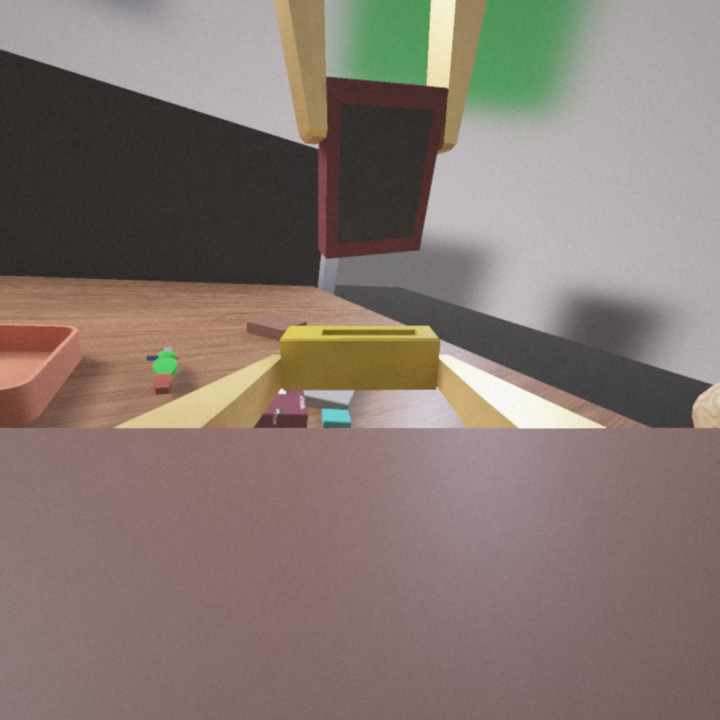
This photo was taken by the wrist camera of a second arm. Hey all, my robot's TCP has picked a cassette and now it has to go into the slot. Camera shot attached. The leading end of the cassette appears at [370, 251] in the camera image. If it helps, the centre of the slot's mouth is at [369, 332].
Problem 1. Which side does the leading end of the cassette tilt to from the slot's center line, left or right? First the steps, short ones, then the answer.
Leading end at [370, 251]
30 mm back along its center line: [379, 149]
If it were straight, that would be at [371, 149]
The difference has a component of 7.9 px right
At about 3.36 px/mm, that's 7.9 / 3.36 = 2.4 mm
Its back end leans asin(2.4 / 30) = 5° that way, so its leading end points left
So: Left
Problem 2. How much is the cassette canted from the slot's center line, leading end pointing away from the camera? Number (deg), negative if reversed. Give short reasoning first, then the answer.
If it were straight, the cassette would be seen about 87° from end-on
It's seen about 69° from end-on
Its back end leans 87 - 69 = 18° toward the camera, so its leading end points away from the camera
So: 18
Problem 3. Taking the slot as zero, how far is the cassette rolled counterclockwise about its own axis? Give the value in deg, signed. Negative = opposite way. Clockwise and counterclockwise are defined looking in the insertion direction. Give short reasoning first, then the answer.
Across its leading end, its midline runs from [323, 255] to [413, 247]
Matched to the slot, that would run from [321, 247] to [419, 254]
So it's rolled about 22° counterclockwise
So: 22
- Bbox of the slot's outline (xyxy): [320, 329, 419, 335]
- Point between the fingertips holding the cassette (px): [380, 147]
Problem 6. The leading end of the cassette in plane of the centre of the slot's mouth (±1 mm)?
No
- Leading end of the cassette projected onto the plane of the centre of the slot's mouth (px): [369, 332]
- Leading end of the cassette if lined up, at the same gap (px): [370, 251]
